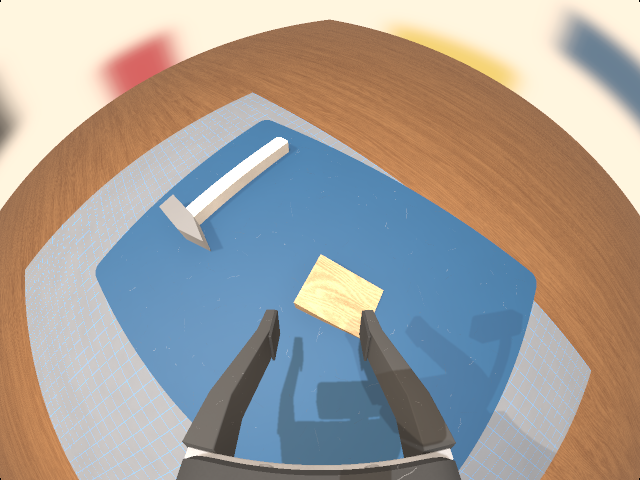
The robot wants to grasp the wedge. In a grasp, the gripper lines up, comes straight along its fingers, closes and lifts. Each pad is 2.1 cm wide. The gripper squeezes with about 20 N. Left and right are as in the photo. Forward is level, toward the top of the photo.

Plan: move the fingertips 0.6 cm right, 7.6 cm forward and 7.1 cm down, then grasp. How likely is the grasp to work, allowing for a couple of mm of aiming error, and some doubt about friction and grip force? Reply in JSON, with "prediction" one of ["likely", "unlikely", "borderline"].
{"prediction": "unlikely"}

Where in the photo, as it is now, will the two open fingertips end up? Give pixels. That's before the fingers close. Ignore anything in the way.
[299, 262] and [351, 262]

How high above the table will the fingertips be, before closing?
2.4 cm

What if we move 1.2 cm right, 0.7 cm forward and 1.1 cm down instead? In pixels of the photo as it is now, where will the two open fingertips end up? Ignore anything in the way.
[298, 316] and [374, 315]

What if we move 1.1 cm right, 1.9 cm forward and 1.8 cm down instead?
[298, 301] and [369, 301]

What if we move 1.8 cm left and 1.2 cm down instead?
[257, 324] and [333, 326]

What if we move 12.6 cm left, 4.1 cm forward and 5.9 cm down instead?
[174, 285] and [219, 288]

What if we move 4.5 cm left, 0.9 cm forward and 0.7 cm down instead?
[221, 308] and [293, 311]

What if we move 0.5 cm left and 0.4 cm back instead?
[271, 327] and [353, 328]

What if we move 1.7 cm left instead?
[254, 320] and [335, 323]

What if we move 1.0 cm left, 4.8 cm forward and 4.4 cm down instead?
[278, 278] and [338, 279]
